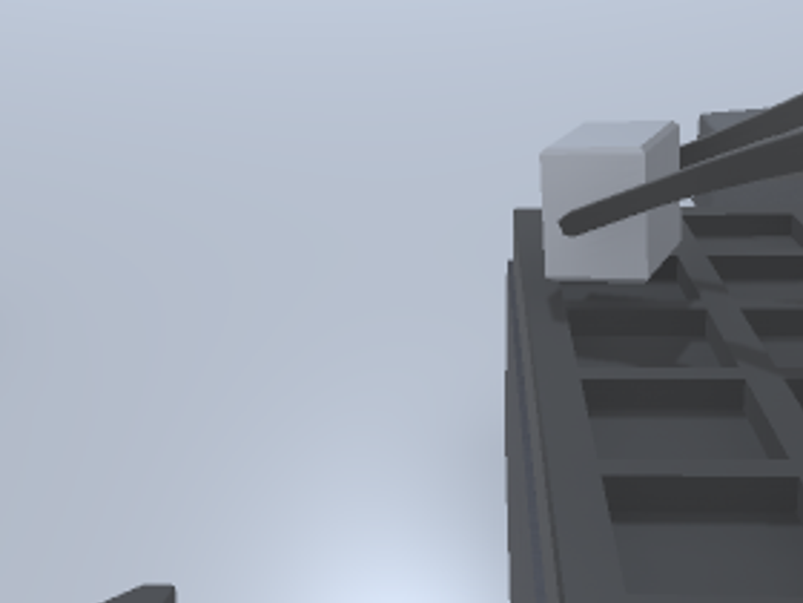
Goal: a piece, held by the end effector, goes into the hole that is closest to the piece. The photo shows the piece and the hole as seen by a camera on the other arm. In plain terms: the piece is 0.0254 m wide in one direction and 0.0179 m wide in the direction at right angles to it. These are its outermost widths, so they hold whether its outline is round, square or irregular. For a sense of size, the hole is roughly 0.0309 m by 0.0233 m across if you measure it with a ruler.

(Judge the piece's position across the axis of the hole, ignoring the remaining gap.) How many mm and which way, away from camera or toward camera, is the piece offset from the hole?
3 mm toward the camera.

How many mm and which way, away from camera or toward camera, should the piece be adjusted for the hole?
3 mm away from the camera.

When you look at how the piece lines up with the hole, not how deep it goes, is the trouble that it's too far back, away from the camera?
No

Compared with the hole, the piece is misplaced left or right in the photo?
Left

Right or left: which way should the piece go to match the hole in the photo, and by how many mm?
Right, 2 mm

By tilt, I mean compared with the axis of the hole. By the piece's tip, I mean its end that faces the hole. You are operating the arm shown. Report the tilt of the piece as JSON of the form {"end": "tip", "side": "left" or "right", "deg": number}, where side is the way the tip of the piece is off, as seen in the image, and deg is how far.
{"end": "tip", "side": "right", "deg": 4}
